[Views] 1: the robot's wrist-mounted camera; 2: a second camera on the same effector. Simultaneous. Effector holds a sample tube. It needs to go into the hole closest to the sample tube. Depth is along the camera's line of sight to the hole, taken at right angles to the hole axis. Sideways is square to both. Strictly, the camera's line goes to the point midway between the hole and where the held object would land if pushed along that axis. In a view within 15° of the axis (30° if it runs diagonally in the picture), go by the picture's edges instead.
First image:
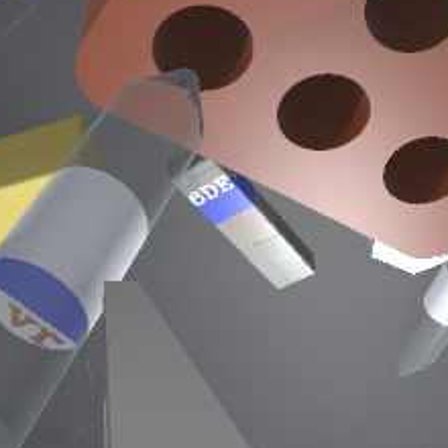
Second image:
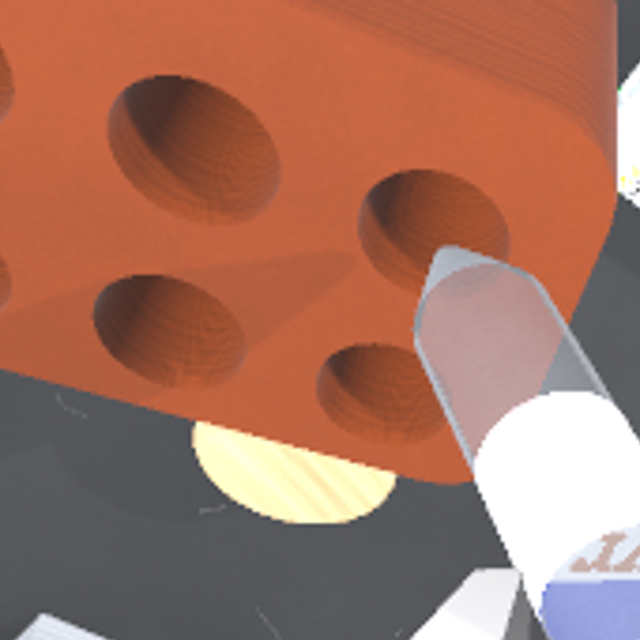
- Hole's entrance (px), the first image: [202, 49]
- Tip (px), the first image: [187, 78]
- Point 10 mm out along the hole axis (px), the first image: [205, 77]
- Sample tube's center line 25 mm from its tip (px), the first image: [136, 152]
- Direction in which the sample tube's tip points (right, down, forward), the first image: [0.44, -0.67, 0.60]
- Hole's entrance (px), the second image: [434, 237]
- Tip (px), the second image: [449, 260]
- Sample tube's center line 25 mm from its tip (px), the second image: [509, 372]
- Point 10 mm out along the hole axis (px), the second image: [426, 280]
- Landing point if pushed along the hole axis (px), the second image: [455, 226]
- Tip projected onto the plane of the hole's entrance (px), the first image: [186, 55]
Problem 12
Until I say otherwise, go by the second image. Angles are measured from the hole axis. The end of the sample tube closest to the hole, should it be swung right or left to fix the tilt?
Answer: It should be swung right.
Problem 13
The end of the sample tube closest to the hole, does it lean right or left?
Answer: It leans left.
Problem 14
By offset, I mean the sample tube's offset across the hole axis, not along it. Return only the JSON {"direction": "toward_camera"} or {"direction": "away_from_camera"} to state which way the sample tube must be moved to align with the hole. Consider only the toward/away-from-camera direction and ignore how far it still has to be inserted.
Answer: {"direction": "away_from_camera"}
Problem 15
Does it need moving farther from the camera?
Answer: Yes.
